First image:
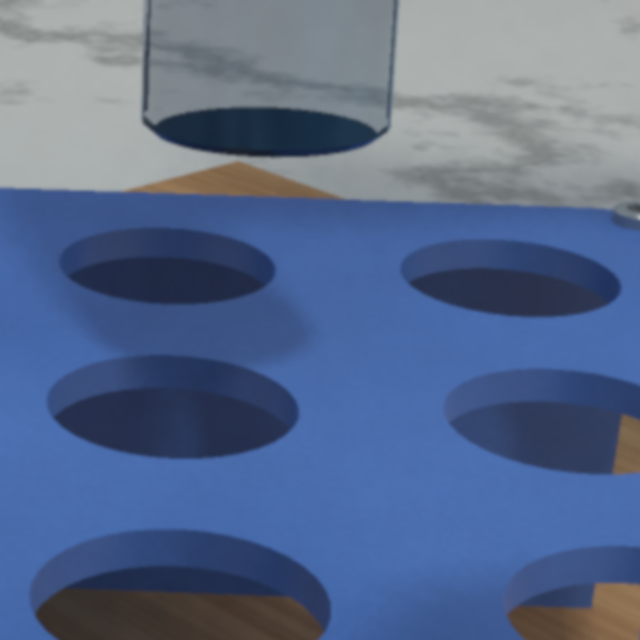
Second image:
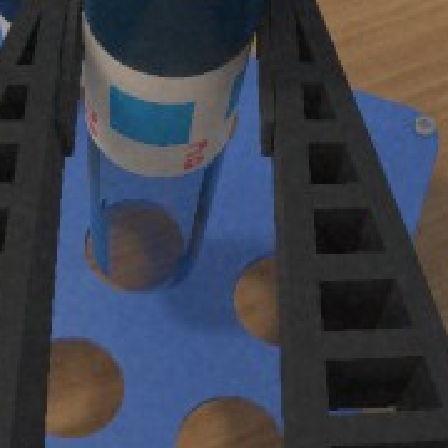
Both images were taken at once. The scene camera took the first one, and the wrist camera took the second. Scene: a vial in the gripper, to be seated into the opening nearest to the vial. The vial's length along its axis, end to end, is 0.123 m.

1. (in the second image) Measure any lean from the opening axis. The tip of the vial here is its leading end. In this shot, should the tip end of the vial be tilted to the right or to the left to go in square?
It should be tilted to the right.

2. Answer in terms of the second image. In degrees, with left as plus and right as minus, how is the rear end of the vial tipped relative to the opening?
-4°

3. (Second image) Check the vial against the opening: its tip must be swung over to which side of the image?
Right

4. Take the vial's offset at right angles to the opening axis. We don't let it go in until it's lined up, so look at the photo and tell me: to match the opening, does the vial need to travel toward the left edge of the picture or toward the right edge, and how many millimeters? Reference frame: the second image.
Toward the left edge, 2.6 mm

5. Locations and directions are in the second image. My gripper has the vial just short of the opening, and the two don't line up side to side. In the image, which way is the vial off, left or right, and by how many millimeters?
Right, 2.6 mm

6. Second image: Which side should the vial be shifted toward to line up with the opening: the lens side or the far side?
the far side
